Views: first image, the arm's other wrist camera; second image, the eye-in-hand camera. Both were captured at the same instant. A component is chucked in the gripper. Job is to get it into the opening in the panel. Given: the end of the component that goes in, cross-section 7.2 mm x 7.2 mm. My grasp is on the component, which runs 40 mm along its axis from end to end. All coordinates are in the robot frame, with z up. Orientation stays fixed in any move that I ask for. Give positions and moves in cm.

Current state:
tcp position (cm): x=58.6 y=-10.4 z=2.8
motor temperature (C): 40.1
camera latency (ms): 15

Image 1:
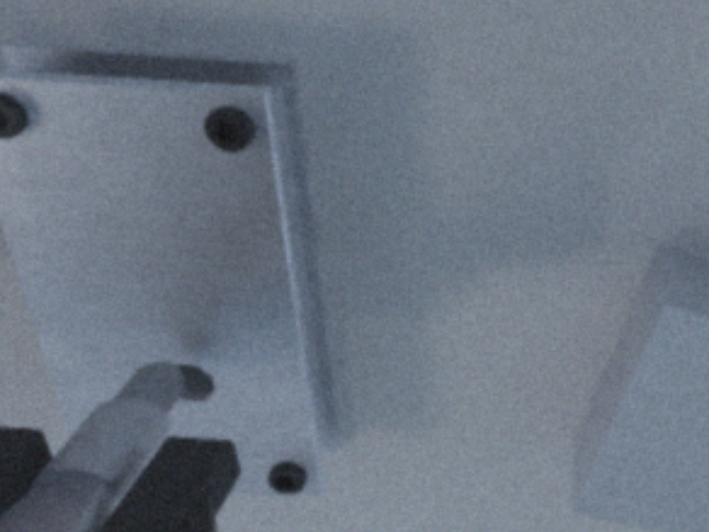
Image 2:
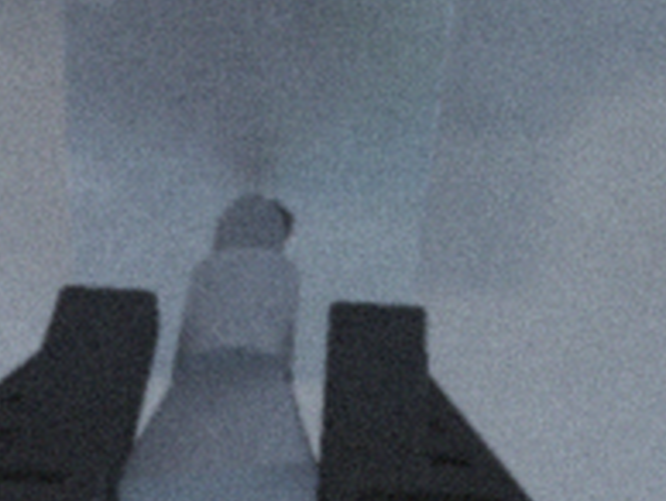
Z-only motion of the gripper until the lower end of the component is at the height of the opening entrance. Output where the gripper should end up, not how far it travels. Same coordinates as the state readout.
x=58.6 y=-10.4 z=2.5
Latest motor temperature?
40.1 C
